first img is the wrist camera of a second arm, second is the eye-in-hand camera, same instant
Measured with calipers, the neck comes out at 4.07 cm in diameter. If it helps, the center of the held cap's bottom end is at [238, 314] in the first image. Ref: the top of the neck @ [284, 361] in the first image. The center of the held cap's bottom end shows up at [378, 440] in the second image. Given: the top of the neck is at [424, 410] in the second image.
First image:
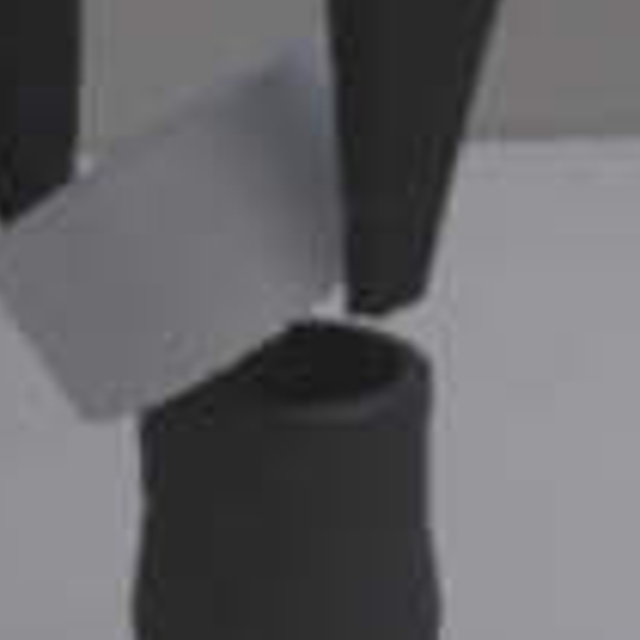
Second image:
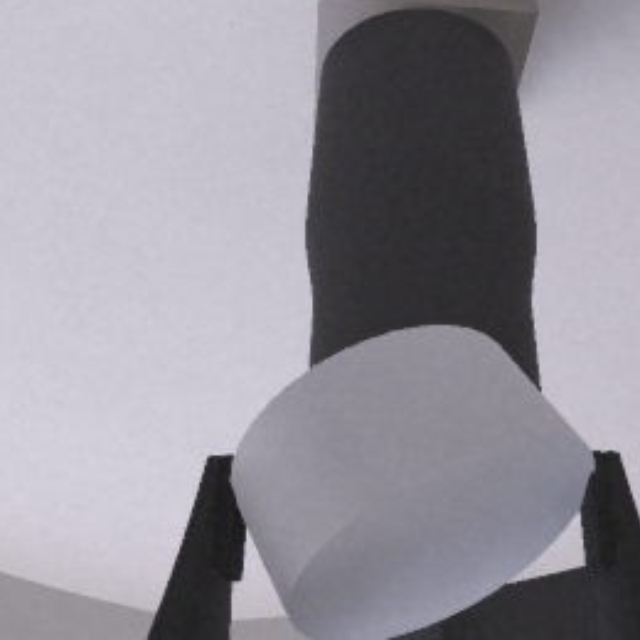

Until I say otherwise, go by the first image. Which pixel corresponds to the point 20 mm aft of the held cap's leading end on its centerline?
[143, 161]

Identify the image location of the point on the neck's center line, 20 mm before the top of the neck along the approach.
[282, 208]

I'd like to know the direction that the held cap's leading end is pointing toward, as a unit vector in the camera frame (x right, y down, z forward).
[0.50, 0.75, 0.42]

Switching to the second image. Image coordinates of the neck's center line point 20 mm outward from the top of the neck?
[426, 519]

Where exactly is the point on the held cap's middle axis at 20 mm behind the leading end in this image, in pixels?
[445, 543]

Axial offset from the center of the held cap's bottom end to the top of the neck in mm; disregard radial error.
12 mm

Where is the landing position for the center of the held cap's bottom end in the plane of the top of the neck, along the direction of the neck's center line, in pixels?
[379, 367]

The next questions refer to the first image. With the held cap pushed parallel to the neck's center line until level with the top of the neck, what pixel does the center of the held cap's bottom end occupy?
[241, 411]

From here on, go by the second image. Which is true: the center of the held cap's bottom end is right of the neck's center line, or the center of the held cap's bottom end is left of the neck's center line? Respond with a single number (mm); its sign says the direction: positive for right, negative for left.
-7

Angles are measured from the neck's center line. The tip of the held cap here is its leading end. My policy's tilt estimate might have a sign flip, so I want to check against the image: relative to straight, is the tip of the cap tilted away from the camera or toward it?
The tip is tilted away from the camera.

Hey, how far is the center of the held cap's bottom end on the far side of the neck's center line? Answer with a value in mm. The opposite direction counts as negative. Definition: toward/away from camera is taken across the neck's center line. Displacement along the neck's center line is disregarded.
-18

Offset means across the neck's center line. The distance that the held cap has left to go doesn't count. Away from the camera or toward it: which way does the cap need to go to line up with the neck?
away

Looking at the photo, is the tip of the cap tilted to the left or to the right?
To the left.

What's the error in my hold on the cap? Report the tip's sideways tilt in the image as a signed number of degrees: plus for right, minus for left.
-27°
